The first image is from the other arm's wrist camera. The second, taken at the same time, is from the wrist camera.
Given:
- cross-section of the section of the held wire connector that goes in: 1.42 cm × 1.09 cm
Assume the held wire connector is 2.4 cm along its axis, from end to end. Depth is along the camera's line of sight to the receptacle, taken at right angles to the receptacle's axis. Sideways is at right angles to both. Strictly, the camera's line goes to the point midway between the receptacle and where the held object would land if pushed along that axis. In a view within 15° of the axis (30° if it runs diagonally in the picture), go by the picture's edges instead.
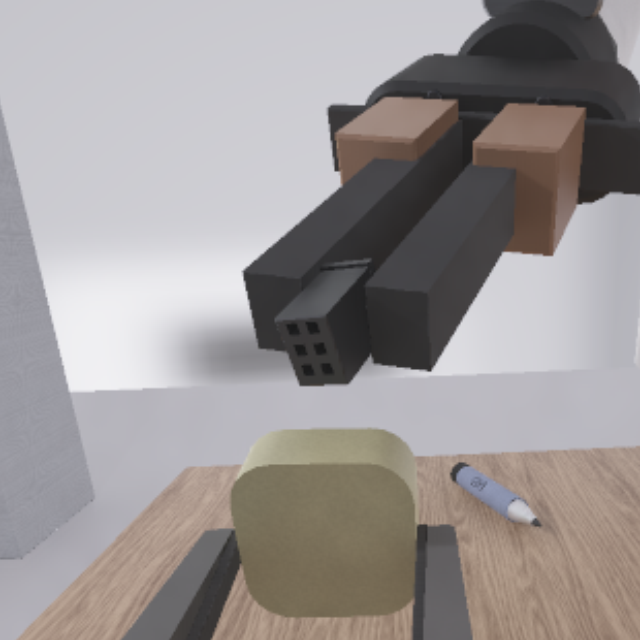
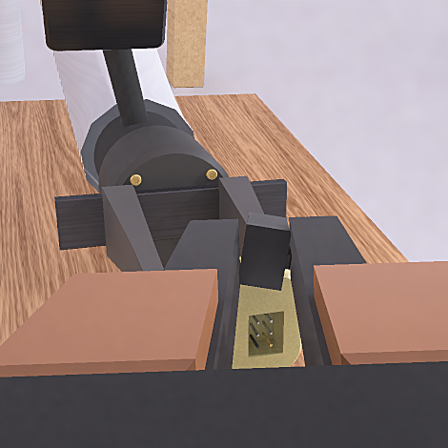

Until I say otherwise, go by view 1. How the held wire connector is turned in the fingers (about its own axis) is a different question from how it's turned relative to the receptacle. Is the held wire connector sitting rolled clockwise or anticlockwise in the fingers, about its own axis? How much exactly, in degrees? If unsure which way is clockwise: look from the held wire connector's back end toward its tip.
11° clockwise

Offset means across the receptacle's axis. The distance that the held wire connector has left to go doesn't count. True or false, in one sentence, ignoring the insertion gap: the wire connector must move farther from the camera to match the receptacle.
True, it must move farther from the camera.

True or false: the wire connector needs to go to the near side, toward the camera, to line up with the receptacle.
False

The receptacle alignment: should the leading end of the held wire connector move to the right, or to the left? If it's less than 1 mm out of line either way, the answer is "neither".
right

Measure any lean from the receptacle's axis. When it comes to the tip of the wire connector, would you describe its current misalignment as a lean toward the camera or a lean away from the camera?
Away

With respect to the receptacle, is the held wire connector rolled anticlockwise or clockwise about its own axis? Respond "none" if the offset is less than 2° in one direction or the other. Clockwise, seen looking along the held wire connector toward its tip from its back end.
clockwise

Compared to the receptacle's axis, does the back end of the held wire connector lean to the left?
no
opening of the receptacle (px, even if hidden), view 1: (316, 514)
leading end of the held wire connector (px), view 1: (311, 353)
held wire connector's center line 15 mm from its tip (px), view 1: (342, 317)
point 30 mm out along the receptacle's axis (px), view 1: (333, 451)
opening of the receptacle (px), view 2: (266, 334)
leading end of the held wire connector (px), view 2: (263, 238)
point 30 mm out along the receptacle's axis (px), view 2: (300, 386)
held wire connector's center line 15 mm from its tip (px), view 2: (263, 250)
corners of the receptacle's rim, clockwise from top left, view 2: (248, 315), (284, 310), (283, 352), (248, 358)
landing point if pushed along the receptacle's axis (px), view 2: (259, 234)
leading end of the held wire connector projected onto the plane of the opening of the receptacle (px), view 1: (308, 359)

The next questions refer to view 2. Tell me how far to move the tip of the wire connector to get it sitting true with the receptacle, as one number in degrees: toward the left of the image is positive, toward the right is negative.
9°
